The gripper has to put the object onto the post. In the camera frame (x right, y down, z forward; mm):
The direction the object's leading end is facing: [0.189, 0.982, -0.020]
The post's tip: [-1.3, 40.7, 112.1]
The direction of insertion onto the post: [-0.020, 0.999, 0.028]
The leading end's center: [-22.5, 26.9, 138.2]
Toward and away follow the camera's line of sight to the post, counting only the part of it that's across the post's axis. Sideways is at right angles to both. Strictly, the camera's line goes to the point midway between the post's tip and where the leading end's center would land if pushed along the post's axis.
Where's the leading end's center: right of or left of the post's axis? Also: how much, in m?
Left, 0.0190 m

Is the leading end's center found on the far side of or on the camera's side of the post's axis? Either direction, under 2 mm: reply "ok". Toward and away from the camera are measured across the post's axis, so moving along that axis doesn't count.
Far side

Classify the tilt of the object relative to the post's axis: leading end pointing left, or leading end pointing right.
Right

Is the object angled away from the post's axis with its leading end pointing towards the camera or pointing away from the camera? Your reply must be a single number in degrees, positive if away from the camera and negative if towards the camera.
-4
